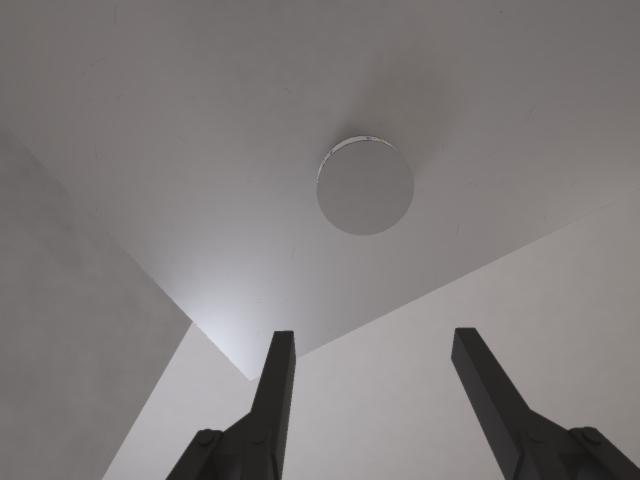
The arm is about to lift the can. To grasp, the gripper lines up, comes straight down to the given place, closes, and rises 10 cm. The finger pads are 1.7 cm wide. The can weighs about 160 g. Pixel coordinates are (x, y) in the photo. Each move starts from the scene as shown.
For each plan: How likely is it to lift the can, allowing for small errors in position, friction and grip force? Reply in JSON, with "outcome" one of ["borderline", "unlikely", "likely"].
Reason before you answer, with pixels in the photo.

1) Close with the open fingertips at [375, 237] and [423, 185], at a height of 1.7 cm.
Way in: clear.
The fingers overlap it by 1.8 cm from their tips.
They meet a corner or a slope.
That's too steep for friction to hold.
Answer: {"outcome": "unlikely"}

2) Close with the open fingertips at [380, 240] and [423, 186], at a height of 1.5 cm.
Way in: clear.
The fingers overlap it by 2.0 cm from their tips.
They only catch its edge, so the first finger pushes it aside.
Answer: {"outcome": "unlikely"}
